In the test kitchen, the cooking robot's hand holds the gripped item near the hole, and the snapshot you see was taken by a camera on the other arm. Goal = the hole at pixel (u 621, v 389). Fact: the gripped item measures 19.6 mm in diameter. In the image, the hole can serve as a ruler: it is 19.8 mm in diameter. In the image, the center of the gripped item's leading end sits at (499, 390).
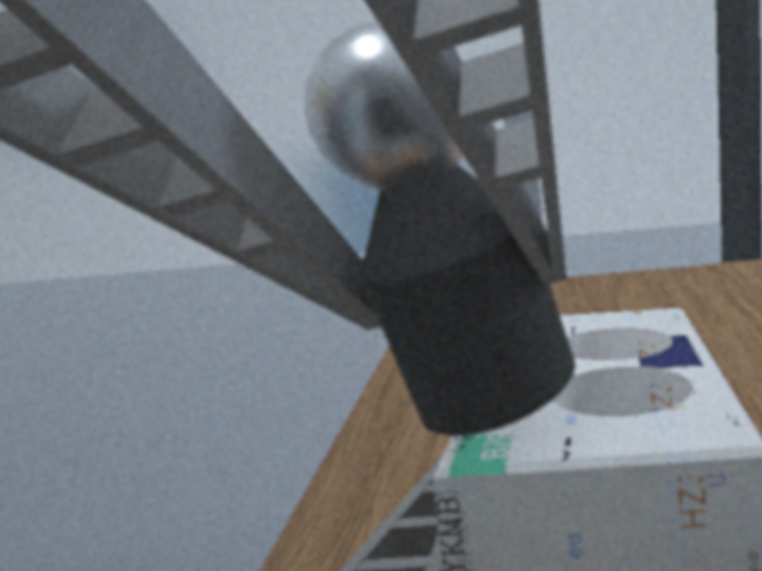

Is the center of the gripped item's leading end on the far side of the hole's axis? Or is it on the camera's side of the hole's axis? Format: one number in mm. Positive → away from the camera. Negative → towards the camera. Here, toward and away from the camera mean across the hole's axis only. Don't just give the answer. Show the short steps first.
Leading end at (499, 390), hole at (621, 389)
Gap along the axis ≈ 5.0 mm
Pushed straight in, it lands at (503, 429)
Its miss has a component of 30.4 px towards the camera
Scale that way ≈ 2.82 px/mm
Offset = 30.4 / 2.82 = 10.8 mm
Final answer: -10.8
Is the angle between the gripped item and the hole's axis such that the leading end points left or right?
Right
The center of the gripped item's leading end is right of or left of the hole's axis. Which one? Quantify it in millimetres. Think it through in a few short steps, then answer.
Leading end at (499, 390), hole at (621, 389)
Gap along the axis ≈ 5.0 mm
Pushed straight in, it lands at (503, 429)
Its miss has a component of 120.4 px left
Scale that way ≈ 7.69 px/mm
Offset = 120.4 / 7.69 = 15.7 mm
Final answer: 15.7 mm left
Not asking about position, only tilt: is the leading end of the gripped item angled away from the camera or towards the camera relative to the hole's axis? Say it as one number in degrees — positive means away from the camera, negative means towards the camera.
+8
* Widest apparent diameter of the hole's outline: 143 px
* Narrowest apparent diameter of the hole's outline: 50 px
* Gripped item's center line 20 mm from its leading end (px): (442, 237)
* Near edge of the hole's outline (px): (630, 416)
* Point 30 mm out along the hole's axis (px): (608, 171)
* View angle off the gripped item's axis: 65 degrees
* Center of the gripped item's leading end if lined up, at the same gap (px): (619, 354)
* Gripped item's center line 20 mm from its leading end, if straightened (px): (485, 226)
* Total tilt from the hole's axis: 16 degrees
